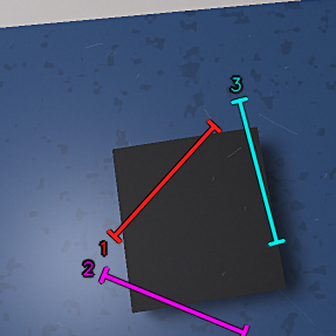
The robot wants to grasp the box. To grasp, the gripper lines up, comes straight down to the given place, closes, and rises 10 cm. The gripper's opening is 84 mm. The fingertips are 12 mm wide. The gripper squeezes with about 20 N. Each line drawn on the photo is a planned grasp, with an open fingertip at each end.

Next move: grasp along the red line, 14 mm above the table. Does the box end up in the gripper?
No.
